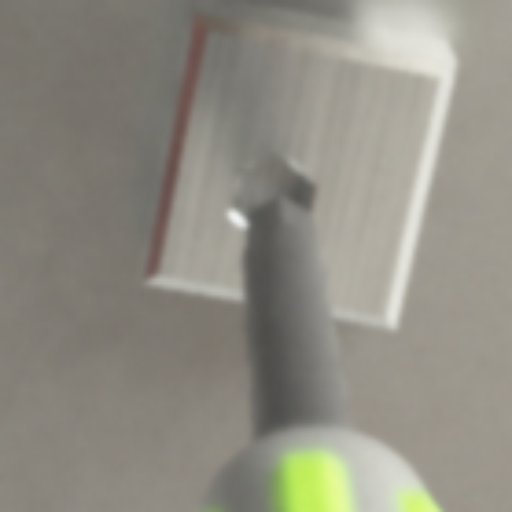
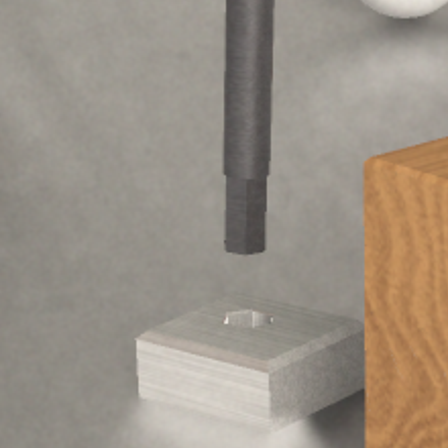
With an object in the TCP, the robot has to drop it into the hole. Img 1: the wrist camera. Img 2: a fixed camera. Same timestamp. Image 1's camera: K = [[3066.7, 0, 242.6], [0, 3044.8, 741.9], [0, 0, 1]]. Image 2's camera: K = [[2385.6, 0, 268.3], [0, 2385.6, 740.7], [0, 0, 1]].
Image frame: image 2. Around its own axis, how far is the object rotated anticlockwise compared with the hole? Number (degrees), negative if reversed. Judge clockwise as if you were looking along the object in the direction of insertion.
11

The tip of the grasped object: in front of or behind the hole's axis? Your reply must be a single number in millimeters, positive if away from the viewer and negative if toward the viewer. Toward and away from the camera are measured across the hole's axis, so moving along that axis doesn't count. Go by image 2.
0

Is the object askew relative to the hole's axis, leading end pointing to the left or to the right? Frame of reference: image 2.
Left
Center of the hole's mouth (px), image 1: [273, 198]
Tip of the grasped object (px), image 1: [278, 232]
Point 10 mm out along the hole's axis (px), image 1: [279, 232]
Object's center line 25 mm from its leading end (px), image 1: [288, 313]
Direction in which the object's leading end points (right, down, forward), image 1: [-0.01, -0.38, 0.93]
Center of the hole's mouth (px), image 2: [248, 318]
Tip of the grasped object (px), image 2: [244, 249]
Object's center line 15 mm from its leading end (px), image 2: [247, 133]
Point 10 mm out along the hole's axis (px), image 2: [245, 244]
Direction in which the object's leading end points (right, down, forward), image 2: [-0.03, 0.87, 0.49]
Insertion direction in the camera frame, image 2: [0.03, 0.87, 0.49]
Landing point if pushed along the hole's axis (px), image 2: [247, 318]
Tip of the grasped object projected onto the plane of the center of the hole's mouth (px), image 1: [272, 201]
